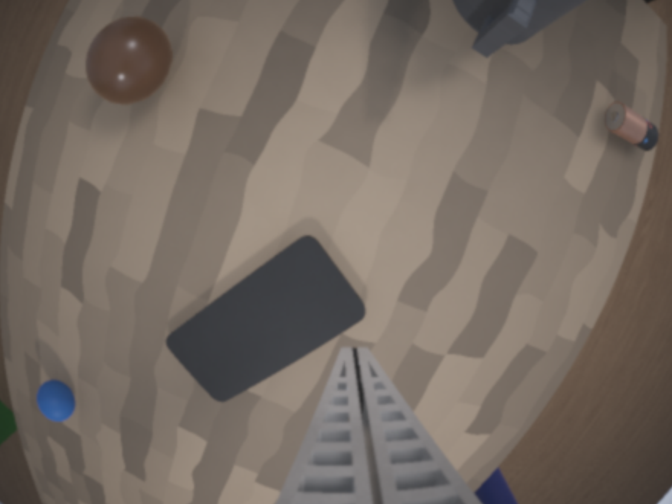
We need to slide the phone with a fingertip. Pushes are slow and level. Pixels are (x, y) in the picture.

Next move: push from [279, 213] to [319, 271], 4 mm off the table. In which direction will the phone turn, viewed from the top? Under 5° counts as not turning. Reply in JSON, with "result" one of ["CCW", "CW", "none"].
{"result": "CW"}

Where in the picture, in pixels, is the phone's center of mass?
[257, 329]

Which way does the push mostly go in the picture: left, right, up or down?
down
